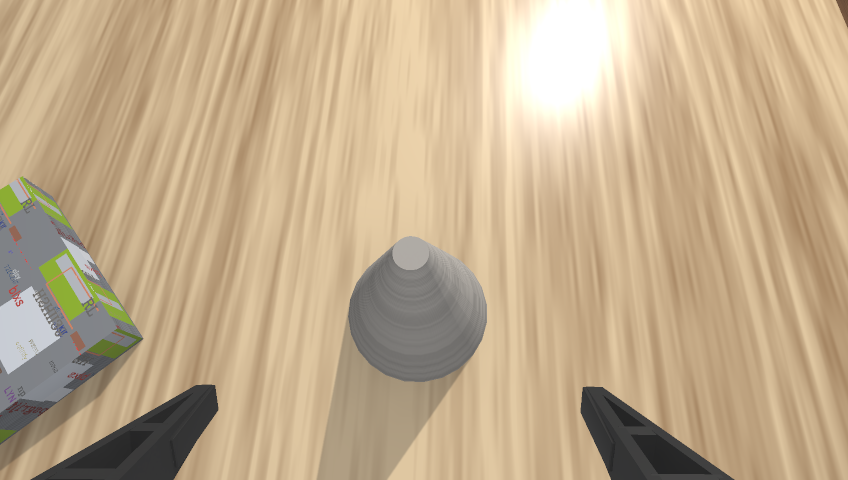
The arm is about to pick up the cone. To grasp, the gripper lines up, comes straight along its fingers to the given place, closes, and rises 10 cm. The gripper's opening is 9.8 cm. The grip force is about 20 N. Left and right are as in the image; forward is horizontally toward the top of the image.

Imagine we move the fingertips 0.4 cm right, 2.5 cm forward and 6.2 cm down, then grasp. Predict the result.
It slips out as the fingers close.
